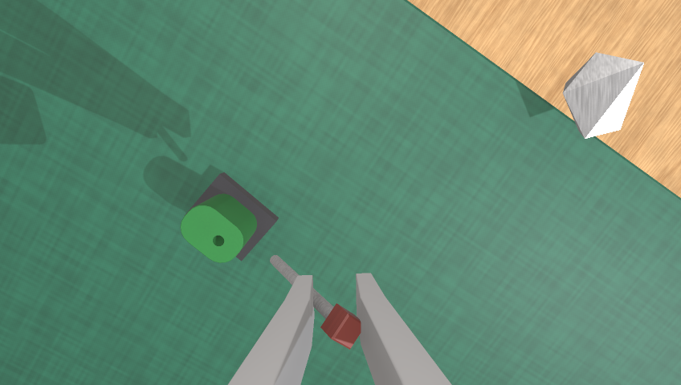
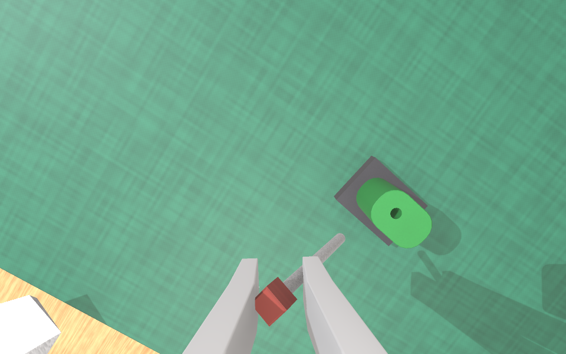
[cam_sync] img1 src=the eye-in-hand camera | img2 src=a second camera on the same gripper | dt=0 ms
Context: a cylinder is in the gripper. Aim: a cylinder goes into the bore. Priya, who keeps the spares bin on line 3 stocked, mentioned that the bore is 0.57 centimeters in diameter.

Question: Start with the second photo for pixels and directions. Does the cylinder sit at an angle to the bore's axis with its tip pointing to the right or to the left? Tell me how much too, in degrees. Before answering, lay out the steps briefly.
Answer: Tip at (340, 237)
50 mm back along its center line: (284, 290)
If it were straight, that would be at (373, 302)
The difference has a component of 86.2 px to the left
At about 3.65 px/mm, that's 86.2 / 3.65 = 23.6 mm
Its rear end leans asin(23.6 / 50) = 28° that way, so its tip points to the right
So: 28° right

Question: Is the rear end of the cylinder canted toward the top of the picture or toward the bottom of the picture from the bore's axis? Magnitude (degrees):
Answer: 1° up

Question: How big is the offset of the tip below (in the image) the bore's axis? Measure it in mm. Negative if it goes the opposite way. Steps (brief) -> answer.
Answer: Tip at (340, 237), bore at (396, 213)
Gap along the axis ≈ 30.1 mm
Pushed straight in, it lands at (329, 216)
Its miss has a component of 2.5 px toward the bottom of the picture
Scale that way ≈ 1.99 px/mm
Offset = 2.5 / 1.99 = 1.3 mm
So: 1.3
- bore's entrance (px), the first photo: (218, 240)
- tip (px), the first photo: (274, 259)
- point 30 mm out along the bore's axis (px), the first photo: (195, 263)
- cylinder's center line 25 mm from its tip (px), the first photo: (298, 282)
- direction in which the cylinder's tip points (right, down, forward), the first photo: [-0.50, -0.16, 0.85]
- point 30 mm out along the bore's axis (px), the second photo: (420, 234)
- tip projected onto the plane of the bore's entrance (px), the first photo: (284, 237)
